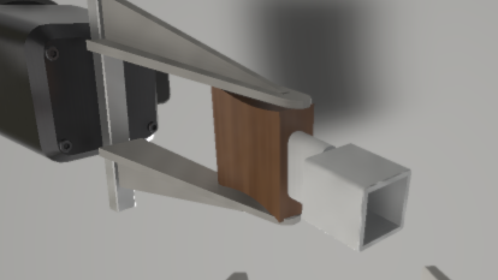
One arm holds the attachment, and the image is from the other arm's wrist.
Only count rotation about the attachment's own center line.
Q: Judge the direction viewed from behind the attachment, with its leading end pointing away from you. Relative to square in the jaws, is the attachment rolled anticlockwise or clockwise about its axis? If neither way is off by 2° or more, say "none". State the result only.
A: Clockwise
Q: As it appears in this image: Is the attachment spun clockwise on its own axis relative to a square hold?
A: No
